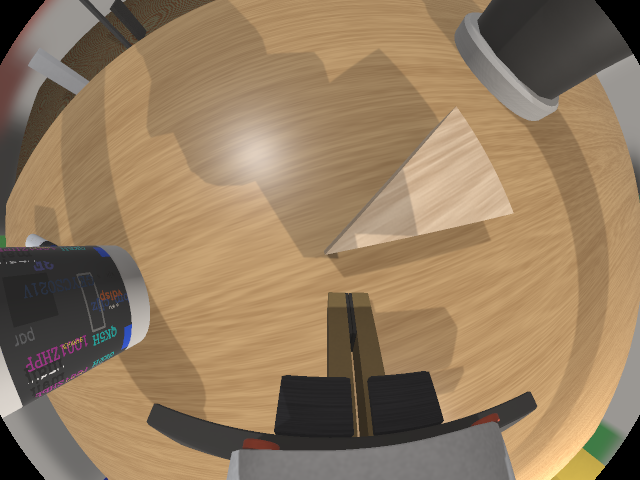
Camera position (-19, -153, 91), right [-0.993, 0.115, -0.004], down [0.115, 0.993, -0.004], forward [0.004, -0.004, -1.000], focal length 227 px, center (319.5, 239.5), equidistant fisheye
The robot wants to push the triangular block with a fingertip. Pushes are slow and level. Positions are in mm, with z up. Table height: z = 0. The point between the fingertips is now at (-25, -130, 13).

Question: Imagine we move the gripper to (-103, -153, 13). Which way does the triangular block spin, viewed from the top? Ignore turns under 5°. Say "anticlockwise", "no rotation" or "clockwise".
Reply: no rotation
